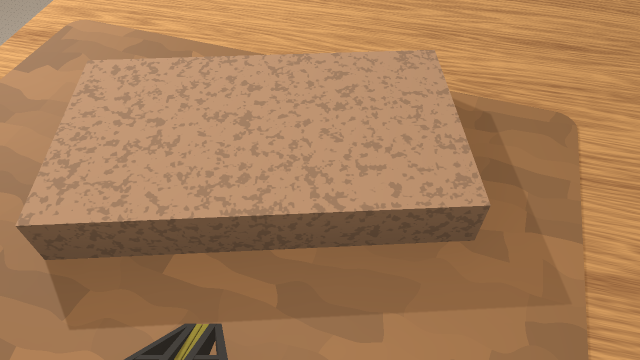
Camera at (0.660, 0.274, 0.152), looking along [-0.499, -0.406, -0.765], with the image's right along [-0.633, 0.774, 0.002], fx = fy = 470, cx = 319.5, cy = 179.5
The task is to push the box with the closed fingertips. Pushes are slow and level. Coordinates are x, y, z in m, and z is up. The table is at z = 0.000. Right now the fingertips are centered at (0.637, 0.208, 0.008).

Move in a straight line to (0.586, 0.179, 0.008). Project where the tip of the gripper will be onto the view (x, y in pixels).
(251, 188)

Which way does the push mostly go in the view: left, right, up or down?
up

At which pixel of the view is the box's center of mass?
(263, 142)

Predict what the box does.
It slides along with almost no turn.

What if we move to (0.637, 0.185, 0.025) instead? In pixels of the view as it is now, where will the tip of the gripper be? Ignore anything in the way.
(142, 261)

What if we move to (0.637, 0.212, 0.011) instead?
(210, 334)
